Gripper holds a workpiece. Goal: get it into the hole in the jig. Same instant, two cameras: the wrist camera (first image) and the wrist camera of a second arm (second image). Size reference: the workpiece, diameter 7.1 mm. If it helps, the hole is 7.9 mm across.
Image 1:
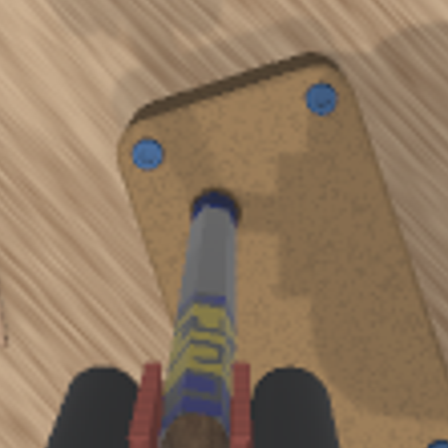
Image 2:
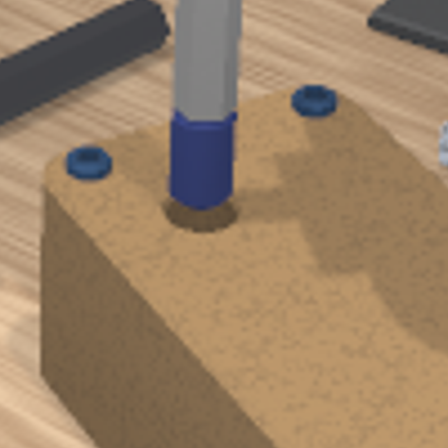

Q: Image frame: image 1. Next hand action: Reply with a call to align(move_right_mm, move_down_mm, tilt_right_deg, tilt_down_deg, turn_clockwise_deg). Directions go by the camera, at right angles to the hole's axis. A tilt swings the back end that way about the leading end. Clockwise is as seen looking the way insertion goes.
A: align(0.1, 0.3, 0, 0, 0)
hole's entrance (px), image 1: [215, 212]
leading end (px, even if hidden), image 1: [214, 212]
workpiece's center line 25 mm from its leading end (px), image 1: [212, 244]
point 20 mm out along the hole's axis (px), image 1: [213, 237]
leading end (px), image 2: [200, 196]
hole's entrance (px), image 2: [201, 209]
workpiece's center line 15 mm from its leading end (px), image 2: [205, 83]
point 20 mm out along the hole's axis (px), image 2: [208, 57]
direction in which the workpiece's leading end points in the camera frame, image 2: [0.03, 0.84, 0.54]
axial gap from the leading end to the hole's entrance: 1.6 mm
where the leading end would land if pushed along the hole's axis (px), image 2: [199, 208]
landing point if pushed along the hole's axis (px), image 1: [214, 210]
